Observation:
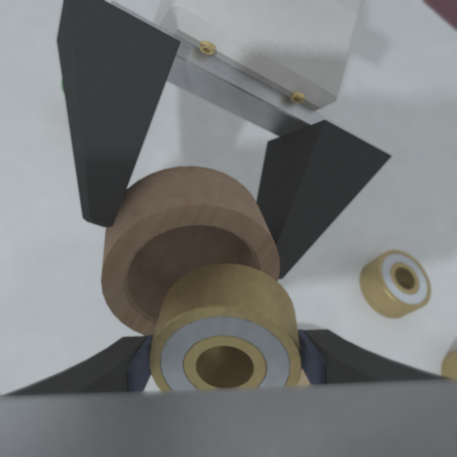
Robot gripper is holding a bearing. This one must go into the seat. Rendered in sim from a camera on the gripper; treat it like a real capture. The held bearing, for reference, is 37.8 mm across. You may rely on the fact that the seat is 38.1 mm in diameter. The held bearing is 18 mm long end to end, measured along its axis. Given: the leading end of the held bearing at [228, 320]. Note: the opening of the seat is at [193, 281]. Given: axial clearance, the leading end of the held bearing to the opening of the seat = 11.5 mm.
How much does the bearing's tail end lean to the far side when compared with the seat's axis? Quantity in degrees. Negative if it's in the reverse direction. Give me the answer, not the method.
-8.9
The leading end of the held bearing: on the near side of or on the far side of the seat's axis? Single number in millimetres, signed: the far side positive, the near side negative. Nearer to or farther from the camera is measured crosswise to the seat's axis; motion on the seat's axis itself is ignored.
6.8
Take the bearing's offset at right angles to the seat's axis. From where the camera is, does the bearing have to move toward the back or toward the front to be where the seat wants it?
front
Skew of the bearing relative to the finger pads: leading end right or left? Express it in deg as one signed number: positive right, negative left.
4.3
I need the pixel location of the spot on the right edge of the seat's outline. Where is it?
[256, 267]
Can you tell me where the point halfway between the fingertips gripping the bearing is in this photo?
[226, 346]
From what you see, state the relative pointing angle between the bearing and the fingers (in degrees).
26.4 deg
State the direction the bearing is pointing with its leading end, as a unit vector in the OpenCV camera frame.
[0.04, -0.47, 0.88]
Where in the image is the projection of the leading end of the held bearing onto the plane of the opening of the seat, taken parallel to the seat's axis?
[221, 292]
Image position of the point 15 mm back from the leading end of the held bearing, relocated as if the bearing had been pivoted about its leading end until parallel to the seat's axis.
[238, 363]
